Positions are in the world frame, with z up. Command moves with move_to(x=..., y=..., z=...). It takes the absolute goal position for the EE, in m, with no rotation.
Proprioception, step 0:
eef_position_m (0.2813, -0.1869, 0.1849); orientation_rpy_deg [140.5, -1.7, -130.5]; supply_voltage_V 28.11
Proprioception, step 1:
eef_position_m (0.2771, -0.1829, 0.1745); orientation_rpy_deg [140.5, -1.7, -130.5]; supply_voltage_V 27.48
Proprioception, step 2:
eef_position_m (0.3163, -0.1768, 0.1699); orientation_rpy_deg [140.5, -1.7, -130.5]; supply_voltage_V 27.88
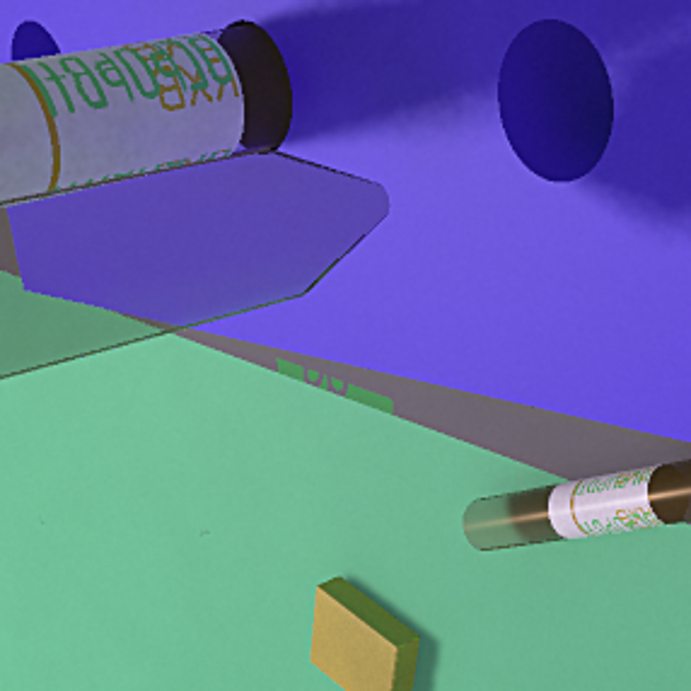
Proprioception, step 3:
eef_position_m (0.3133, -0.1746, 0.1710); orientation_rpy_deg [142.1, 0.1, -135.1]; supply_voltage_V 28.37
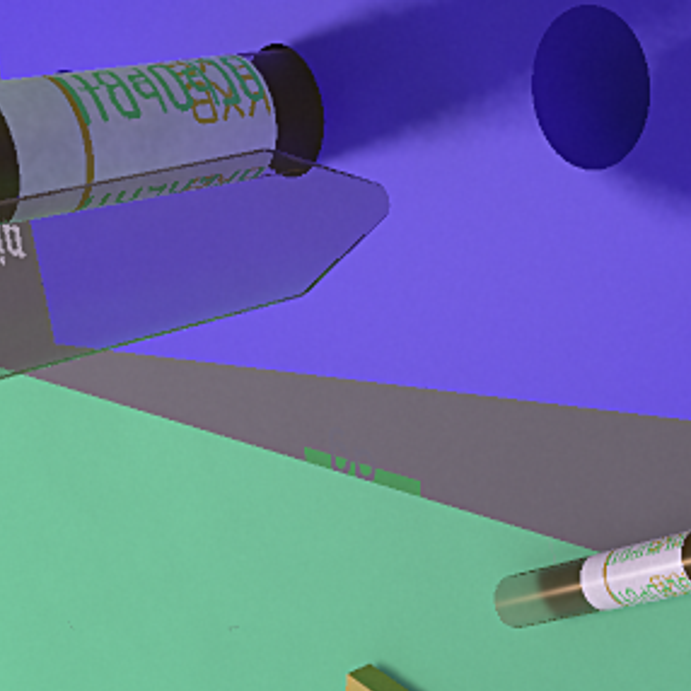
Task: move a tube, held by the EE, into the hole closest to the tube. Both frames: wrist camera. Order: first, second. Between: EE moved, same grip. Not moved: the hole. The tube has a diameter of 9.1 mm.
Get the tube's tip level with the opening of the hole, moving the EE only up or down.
move_to(x=0.3133, y=-0.1746, z=0.1601)
